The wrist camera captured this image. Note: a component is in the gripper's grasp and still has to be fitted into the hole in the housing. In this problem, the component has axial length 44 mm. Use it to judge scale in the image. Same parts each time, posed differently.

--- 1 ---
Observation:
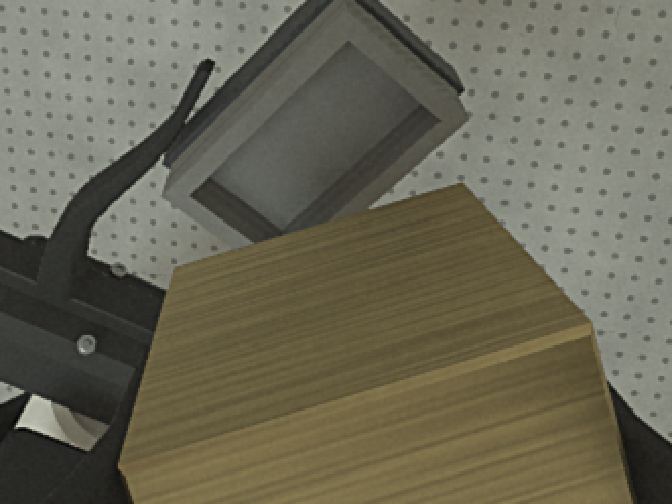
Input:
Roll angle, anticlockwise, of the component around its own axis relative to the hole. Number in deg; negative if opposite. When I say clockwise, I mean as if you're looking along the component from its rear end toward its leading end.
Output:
-32

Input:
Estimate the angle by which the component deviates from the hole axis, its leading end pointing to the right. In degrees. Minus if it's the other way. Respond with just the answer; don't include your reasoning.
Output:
-4

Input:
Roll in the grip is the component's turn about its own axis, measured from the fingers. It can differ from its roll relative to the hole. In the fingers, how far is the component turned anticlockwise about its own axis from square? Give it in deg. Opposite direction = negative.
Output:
15

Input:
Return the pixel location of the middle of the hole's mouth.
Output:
(312, 158)

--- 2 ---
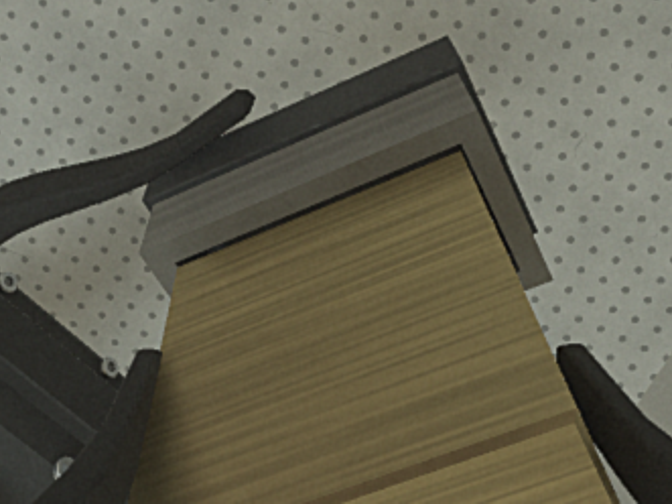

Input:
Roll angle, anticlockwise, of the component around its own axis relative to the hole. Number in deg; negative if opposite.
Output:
0

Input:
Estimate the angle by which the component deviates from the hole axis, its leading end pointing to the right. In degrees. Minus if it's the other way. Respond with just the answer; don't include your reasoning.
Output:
0

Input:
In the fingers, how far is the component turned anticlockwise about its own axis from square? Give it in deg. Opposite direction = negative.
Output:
25

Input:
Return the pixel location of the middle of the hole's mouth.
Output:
(348, 266)

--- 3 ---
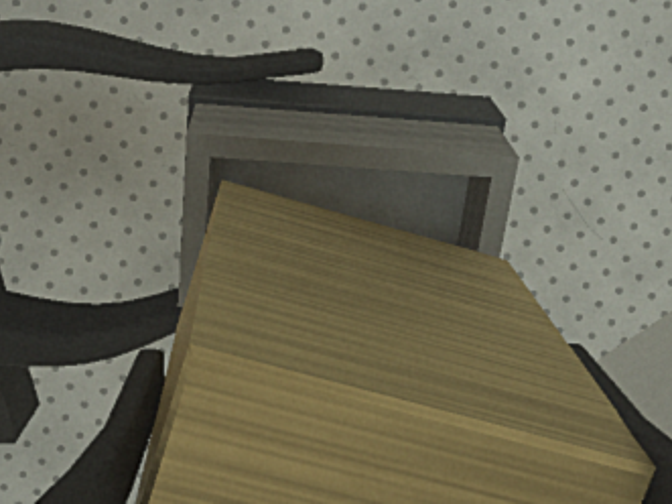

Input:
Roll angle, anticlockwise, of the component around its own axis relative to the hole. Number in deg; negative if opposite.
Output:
-12

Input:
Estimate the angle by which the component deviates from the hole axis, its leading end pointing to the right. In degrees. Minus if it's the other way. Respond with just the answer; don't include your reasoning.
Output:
-2

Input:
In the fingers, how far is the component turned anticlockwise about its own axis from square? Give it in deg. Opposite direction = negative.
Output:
-18

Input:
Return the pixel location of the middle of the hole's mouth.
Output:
(343, 234)

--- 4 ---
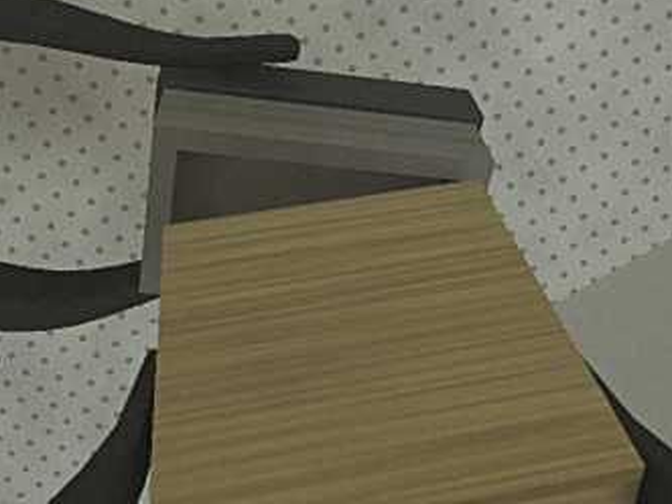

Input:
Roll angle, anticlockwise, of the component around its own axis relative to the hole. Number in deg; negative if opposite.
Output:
13

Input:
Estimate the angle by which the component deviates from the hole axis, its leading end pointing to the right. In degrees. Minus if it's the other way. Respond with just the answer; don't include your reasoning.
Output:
-6

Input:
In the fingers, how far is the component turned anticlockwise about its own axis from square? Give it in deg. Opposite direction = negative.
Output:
3

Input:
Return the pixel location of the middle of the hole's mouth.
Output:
(311, 229)

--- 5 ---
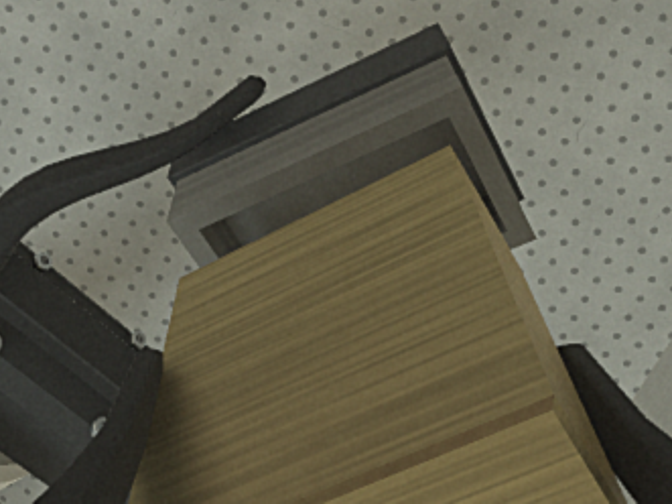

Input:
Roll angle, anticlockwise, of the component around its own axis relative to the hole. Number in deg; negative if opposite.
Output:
2

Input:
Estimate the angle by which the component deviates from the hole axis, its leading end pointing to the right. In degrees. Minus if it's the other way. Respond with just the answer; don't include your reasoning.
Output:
0

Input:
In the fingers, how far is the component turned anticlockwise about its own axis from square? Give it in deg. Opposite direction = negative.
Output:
30

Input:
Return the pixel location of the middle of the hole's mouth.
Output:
(353, 230)

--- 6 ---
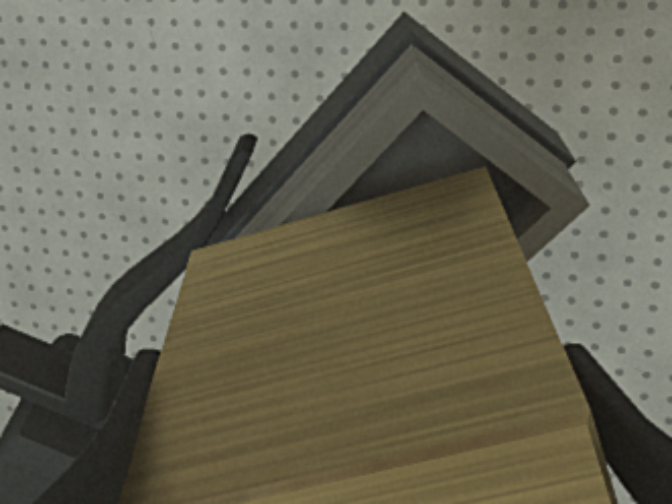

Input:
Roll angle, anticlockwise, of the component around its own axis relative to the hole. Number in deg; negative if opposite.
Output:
-32

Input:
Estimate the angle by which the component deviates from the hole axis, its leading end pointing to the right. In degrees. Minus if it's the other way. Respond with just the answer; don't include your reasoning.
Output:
-1

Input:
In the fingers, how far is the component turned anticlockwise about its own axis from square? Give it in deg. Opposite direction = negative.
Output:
19

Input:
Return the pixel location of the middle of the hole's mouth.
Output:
(384, 262)

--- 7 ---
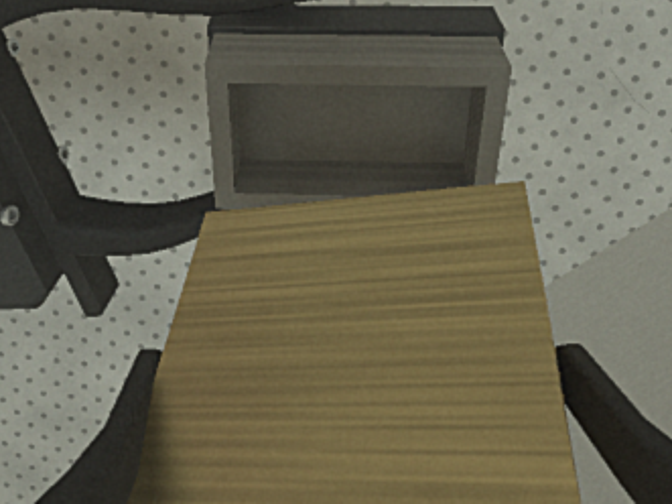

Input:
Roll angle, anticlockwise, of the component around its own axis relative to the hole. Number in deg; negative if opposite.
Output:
16

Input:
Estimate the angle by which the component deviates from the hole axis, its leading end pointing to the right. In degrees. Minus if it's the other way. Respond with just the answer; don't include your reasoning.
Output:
7

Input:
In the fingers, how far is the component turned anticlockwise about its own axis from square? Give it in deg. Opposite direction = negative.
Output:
17

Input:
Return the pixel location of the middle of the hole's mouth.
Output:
(354, 142)

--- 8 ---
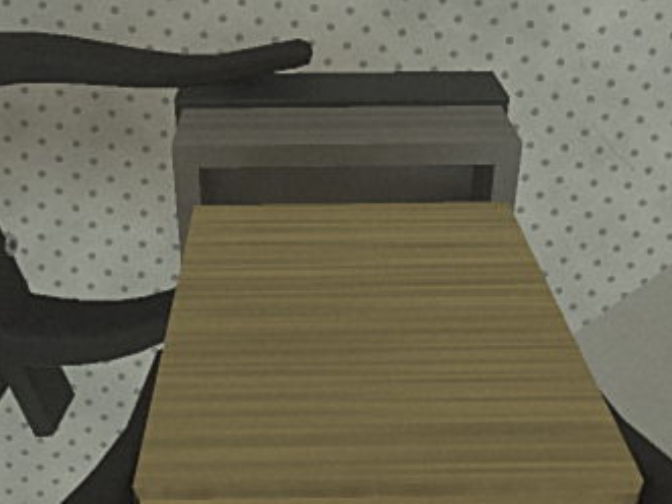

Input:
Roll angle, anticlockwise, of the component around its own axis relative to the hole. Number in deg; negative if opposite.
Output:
0

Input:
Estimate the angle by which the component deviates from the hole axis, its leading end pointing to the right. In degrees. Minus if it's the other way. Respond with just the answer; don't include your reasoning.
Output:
0

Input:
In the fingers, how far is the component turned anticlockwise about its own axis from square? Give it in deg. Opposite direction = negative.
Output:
0

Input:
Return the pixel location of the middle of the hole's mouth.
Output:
(345, 232)
